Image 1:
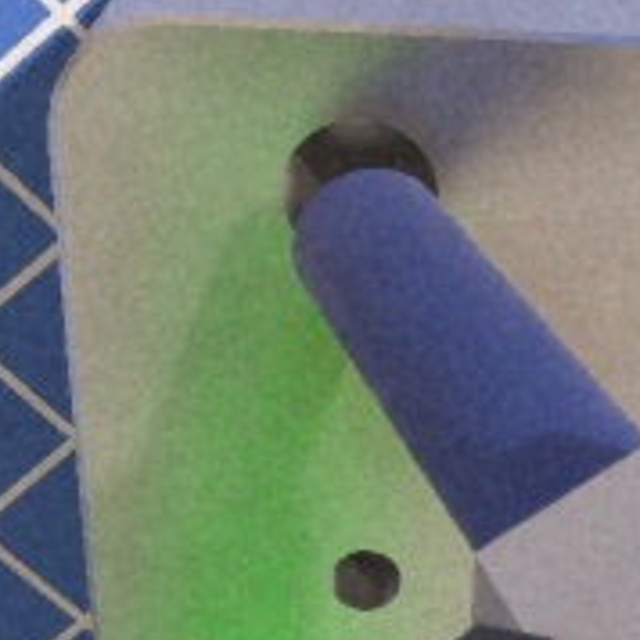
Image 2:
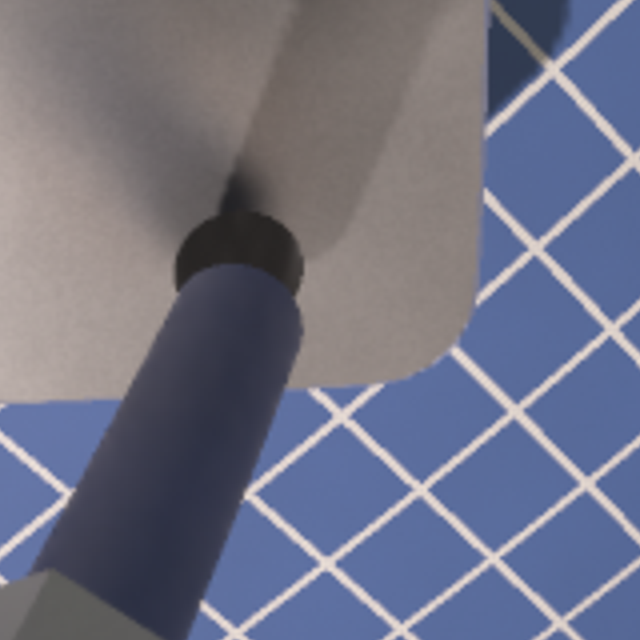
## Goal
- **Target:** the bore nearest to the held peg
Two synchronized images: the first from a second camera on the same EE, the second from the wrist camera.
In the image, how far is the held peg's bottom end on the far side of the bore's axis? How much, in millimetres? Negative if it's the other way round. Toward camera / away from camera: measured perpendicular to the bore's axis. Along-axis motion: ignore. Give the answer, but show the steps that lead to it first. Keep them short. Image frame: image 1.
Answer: Image 1: tip at [371, 244], bore at [360, 194]
Image 2: tip at [237, 325], bore at [238, 270]
Let g be the gap along the axis, d the offset away from image 1's camera, and s the offset to the right in image 1
s ≈ 1.5 mm
In image 1 it looks 4.4 mm out along the axis: 0.31 g + 0.95 d - 0.01 s = 4.4
In image 2 it looks 5.7 mm out along the axis: 0.46 g - 0.85 d - 0.24 s = 5.7
Solving: g = 13.6 mm, d = 0.2 mm
So: 0.2
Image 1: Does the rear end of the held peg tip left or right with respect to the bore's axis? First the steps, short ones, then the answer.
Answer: Tip at [371, 244]
50 mm back along its center line: [559, 493]
If it were straight, that would be at [351, 487]
The difference has a component of 208.9 px right
At about 14.47 px/mm, that's 208.9 / 14.47 = 14.4 mm
Its rear end leans asin(14.4 / 50) = 17° that way, so its tip points left
So: Right
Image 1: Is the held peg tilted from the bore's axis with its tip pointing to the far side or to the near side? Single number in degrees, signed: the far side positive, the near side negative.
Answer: 0
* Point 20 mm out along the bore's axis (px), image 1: [353, 263]
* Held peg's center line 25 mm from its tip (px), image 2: [185, 441]
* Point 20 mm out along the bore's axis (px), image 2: [255, 357]
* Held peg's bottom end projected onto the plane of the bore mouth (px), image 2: [226, 268]
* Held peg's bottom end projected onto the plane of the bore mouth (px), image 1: [375, 198]
